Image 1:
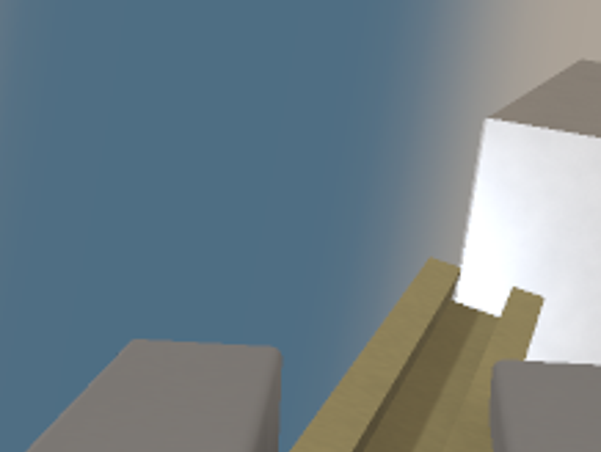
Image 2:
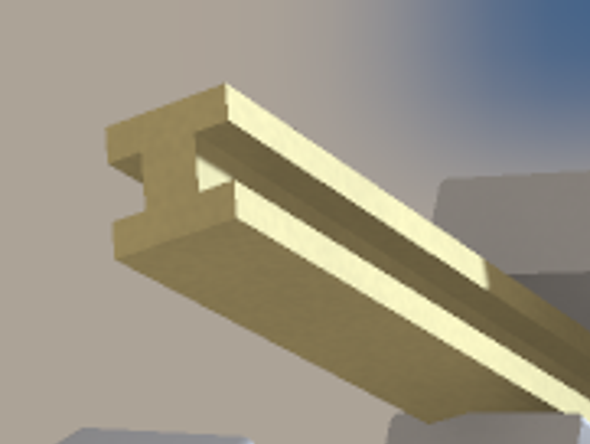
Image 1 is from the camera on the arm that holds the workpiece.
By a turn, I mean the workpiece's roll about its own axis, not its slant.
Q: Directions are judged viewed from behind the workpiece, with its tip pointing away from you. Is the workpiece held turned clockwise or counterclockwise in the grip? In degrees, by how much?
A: Clockwise, 15°
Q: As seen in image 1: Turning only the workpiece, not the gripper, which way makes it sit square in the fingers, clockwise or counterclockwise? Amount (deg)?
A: Counterclockwise, 15°
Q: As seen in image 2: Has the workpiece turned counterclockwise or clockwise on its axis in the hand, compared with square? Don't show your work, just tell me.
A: Counterclockwise
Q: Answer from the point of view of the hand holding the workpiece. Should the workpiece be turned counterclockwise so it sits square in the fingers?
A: Yes
